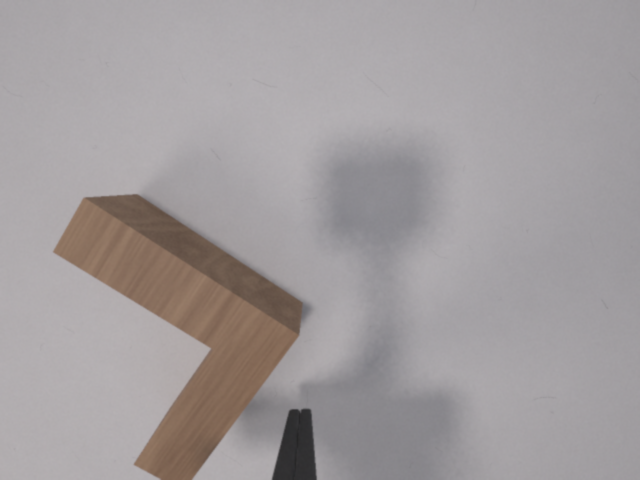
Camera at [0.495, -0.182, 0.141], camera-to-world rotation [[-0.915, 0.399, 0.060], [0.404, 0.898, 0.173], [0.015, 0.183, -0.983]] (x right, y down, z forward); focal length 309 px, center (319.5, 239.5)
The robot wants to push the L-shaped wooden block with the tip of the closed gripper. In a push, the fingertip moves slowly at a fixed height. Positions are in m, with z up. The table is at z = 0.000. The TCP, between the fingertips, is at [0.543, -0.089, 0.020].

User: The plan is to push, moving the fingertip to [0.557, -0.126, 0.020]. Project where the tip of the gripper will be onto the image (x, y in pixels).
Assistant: [236, 365]

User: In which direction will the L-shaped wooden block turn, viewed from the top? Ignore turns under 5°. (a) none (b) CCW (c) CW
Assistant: a
